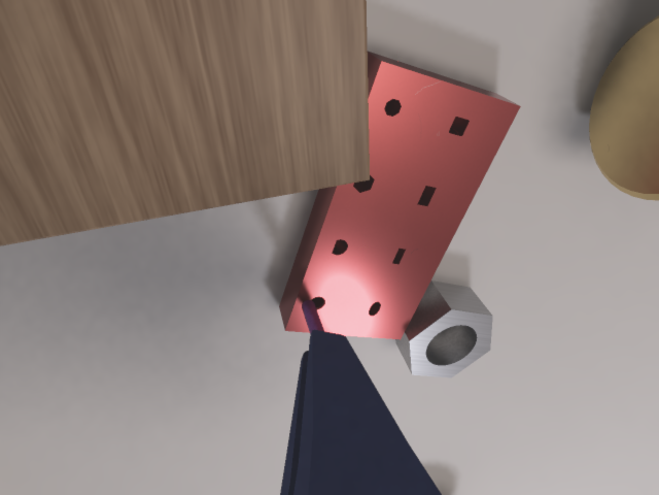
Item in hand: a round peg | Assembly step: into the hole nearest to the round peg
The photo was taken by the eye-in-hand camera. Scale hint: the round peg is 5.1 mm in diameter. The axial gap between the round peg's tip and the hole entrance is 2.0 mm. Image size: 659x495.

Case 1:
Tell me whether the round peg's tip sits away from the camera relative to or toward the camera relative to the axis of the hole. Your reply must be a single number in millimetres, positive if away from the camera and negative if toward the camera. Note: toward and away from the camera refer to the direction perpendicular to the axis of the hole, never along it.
-2.1
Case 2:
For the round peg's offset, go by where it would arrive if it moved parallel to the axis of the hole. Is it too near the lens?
Yes
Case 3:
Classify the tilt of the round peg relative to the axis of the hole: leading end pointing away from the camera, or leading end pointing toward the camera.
away
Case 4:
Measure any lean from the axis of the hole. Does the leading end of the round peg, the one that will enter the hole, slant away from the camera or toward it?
away
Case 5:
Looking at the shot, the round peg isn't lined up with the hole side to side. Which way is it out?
Left
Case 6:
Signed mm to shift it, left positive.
-3.7 mm
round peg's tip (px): (308, 305)
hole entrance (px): (317, 303)
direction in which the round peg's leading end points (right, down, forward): [-0.22, -0.42, 0.88]
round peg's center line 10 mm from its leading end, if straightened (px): (313, 323)
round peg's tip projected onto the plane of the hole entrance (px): (307, 302)
